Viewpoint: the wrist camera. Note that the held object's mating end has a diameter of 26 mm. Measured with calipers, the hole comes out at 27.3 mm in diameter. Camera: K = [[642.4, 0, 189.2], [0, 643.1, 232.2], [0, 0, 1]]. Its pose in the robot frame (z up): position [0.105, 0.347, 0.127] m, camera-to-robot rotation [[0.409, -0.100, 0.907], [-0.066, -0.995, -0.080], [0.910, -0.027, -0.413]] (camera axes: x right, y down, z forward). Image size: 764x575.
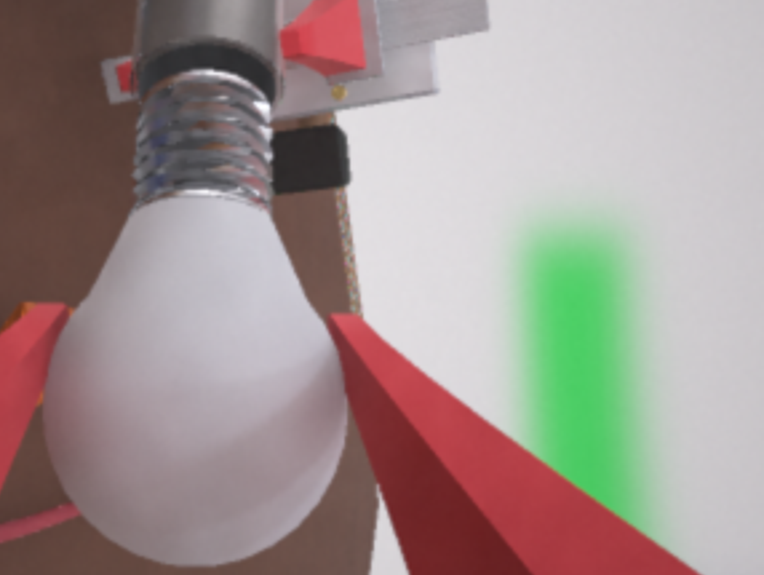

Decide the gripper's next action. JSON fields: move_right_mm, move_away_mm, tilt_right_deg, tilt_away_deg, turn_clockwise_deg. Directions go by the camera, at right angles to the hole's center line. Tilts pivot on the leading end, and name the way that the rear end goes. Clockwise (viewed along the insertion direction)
{"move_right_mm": 0.3, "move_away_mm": 0.0, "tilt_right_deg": 0, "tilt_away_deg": 0, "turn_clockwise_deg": 0}

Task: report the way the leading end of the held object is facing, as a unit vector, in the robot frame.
[0.50, 0.86, -0.12]

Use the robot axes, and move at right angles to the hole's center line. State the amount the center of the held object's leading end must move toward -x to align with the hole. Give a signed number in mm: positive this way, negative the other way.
-0.1

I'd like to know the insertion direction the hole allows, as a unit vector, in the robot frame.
[0.50, 0.86, -0.12]

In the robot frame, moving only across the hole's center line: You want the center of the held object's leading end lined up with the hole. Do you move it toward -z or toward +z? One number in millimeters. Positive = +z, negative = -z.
0.3
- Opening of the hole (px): [206, 92]
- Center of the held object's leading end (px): [204, 110]
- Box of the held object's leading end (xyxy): [143, 70, 265, 143]
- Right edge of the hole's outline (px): [276, 94]
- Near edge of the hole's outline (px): [208, 44]
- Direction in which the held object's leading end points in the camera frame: [0.04, -0.90, 0.43]
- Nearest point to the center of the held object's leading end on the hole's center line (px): [206, 110]
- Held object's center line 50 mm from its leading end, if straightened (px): [194, 366]
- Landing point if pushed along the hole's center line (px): [205, 92]
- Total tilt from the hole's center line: 0 deg
